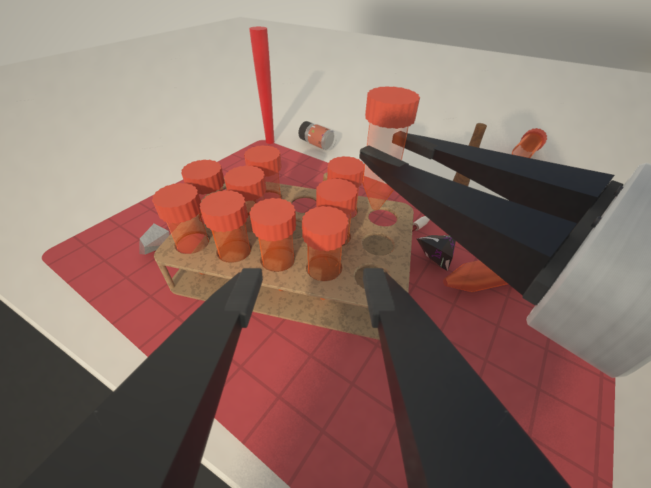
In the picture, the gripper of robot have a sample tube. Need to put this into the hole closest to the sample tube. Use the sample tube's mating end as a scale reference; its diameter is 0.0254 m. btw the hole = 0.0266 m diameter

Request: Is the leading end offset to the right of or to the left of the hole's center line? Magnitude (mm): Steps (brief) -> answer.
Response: Leading end at (375, 207), hole at (378, 243)
Gap along the axis ≈ 32.5 mm
Pushed straight in, it lands at (370, 238)
Its miss has a component of 8.2 px to the left
Scale that way ≈ 1.18 px/mm
Offset = 8.2 / 1.18 = 6.9 mm
Final answer: 6.9 mm left
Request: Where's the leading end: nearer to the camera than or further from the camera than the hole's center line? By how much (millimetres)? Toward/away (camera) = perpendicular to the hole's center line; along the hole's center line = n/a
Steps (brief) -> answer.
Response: Leading end at (375, 207), hole at (378, 243)
Gap along the axis ≈ 32.5 mm
Pushed straight in, it lands at (370, 238)
Its miss has a component of 4.2 px further from the camera
Scale that way ≈ 0.78 px/mm
Offset = 4.2 / 0.78 = 5.4 mm
Final answer: 5.4 mm further
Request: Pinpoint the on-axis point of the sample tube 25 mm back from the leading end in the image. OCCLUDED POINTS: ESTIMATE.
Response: (379, 180)
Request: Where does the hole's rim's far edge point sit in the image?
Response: (379, 233)
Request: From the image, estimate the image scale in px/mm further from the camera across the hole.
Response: 0.8
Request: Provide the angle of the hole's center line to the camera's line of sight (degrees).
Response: 48
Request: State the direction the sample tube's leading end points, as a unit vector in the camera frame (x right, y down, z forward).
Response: [-0.02, 0.72, 0.69]
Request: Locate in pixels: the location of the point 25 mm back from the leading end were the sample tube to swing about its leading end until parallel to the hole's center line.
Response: (379, 180)
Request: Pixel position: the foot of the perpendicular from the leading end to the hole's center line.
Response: (383, 213)
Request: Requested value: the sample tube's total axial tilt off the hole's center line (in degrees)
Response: 0
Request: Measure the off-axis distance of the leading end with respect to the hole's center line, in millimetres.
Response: 8.7
